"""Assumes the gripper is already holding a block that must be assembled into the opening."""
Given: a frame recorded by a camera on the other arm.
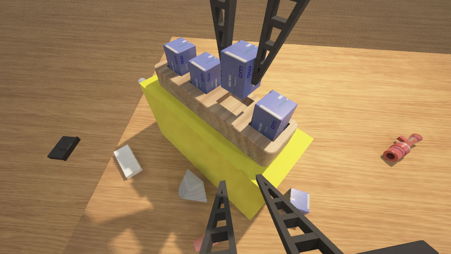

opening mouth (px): (235, 101)
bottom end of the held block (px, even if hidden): (240, 86)
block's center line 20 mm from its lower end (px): (242, 65)
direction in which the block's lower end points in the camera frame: [-0.01, 0.63, 0.78]
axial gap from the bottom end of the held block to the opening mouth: 22 mm
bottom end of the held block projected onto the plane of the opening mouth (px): (238, 104)
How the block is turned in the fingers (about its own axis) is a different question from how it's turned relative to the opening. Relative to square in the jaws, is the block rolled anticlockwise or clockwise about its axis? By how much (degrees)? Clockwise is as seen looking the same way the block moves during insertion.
clockwise, 5°
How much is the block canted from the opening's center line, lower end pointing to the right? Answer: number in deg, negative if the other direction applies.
2
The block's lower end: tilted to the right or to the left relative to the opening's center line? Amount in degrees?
right, 2°
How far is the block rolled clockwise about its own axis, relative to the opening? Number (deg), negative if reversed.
-1
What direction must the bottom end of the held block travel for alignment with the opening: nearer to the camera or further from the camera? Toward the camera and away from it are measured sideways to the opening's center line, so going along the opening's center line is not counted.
further
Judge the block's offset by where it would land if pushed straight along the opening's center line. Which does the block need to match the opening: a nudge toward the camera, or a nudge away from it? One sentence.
It needs a nudge away from the camera.
